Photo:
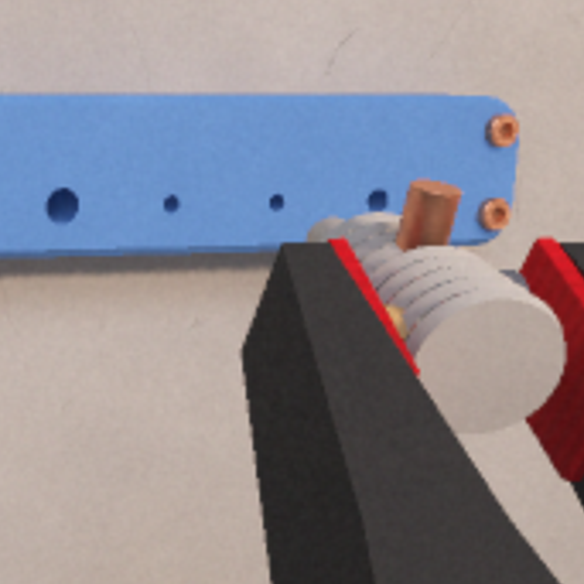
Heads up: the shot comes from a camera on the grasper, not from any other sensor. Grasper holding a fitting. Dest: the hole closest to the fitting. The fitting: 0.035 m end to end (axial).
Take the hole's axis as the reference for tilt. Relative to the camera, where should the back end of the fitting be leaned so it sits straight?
Away from the camera
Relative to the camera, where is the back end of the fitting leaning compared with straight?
Toward the camera
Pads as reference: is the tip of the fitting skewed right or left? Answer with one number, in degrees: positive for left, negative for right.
0
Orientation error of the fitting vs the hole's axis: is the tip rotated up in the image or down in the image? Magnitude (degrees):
16 deg up
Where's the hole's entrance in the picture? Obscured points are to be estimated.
[62, 206]
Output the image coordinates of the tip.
[327, 237]
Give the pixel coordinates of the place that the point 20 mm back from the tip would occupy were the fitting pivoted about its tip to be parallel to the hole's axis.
[463, 260]
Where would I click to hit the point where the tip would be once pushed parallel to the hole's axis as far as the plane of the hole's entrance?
[68, 194]
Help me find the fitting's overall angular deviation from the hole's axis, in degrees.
20
